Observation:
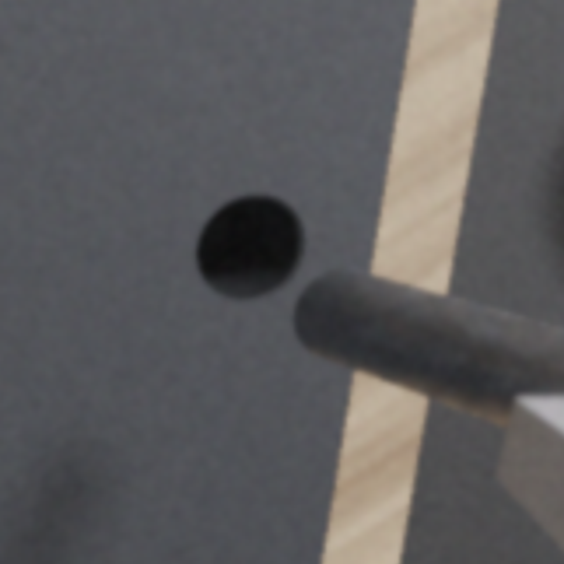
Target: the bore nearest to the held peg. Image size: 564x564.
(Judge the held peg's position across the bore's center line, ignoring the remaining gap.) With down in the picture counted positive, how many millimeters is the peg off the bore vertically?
2.7 mm

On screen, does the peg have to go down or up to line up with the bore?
Up

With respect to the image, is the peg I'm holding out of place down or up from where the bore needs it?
down

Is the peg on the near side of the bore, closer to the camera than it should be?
Yes

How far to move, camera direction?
5.9 mm away from the camera.

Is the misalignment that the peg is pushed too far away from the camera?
No
